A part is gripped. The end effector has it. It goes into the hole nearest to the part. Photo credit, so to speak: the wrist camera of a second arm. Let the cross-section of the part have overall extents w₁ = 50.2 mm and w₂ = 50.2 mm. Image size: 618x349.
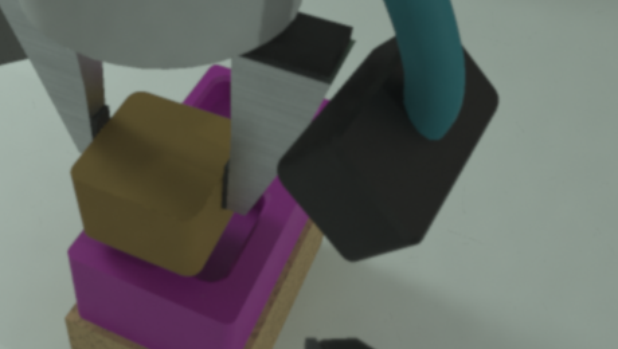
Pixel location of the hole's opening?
[188, 212]
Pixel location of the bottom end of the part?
[166, 208]
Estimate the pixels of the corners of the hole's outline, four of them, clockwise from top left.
[161, 152], [271, 191], [219, 283], [99, 234]
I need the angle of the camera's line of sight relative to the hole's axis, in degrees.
40°
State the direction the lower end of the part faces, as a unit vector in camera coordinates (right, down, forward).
[0.01, 0.65, 0.76]
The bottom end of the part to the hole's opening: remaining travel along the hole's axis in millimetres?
8.3 mm
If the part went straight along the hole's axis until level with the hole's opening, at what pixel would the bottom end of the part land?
[166, 222]
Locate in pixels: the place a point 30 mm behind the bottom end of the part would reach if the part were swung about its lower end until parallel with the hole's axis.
[165, 155]
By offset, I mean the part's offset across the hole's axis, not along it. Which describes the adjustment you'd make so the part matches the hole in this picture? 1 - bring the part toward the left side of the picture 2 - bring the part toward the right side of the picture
2
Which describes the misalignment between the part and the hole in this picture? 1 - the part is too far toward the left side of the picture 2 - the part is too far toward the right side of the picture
1
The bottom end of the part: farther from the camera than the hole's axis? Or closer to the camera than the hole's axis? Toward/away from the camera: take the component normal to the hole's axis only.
Closer
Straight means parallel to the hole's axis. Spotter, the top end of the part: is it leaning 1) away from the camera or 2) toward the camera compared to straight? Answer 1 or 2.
2
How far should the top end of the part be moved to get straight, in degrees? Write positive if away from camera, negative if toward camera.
+3°
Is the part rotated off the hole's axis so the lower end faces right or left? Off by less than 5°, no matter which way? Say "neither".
neither
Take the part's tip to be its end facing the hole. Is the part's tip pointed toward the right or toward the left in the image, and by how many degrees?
Toward the right, 2°
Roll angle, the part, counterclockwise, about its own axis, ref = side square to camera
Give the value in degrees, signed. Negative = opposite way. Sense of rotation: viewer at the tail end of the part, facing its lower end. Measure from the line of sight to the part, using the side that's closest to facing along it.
-32
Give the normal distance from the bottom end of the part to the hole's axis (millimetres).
10.2 mm
